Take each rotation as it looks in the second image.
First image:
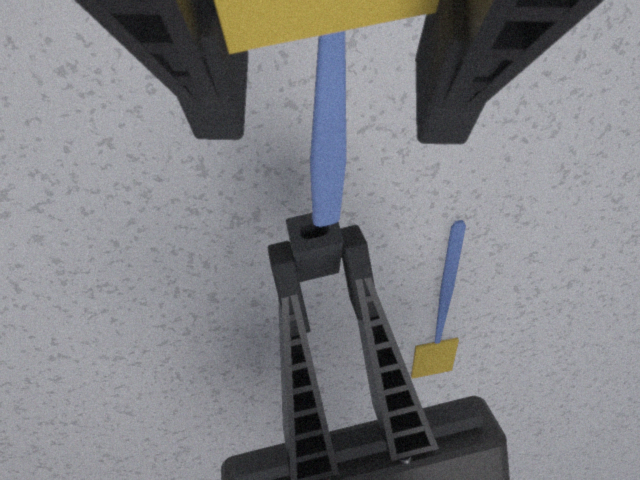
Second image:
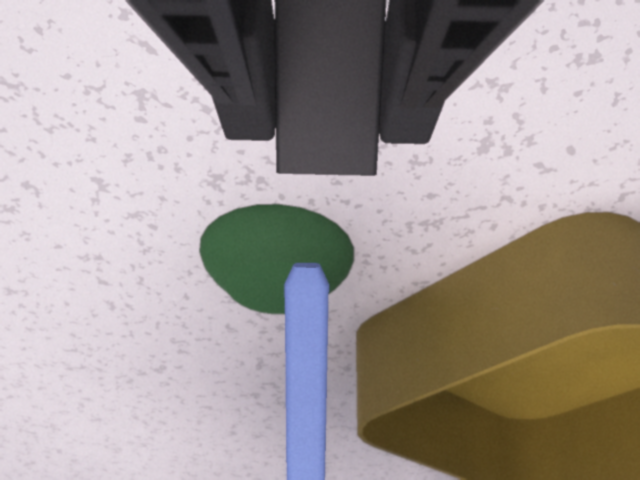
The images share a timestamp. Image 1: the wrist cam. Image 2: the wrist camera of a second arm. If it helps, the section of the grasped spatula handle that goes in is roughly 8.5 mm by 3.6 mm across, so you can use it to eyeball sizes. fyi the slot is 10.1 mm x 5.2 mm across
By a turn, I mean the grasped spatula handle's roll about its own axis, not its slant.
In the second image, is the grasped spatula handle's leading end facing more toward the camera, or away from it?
toward
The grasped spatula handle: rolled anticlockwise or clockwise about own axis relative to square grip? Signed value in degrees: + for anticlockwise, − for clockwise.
-14
